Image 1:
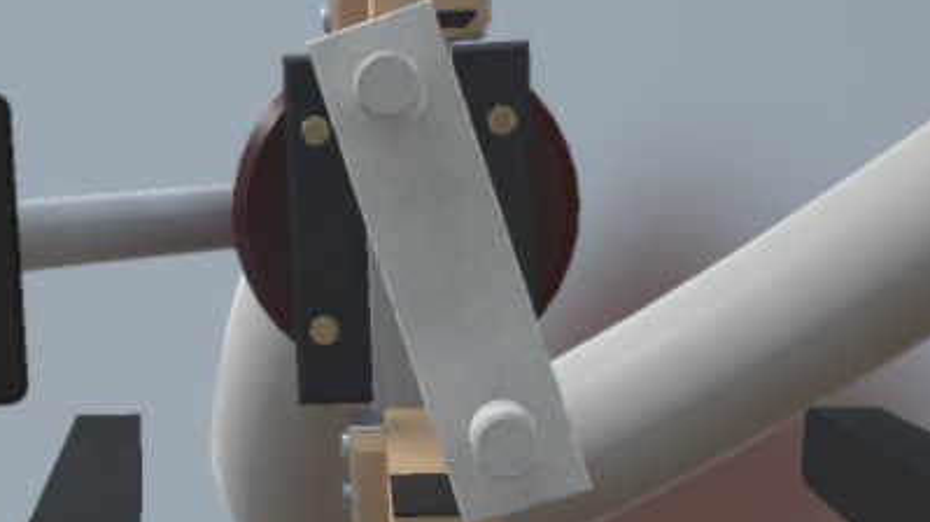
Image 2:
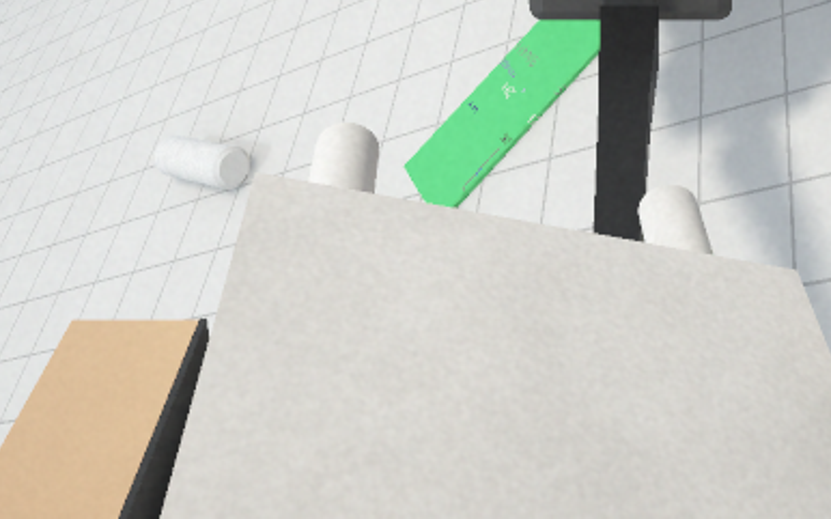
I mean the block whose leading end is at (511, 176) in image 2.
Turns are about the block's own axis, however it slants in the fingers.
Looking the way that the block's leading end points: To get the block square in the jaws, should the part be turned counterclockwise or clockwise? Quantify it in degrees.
16° counterclockwise
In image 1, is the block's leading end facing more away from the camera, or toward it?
toward
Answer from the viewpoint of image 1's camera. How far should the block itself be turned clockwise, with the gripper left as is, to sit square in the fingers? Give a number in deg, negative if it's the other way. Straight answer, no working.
16
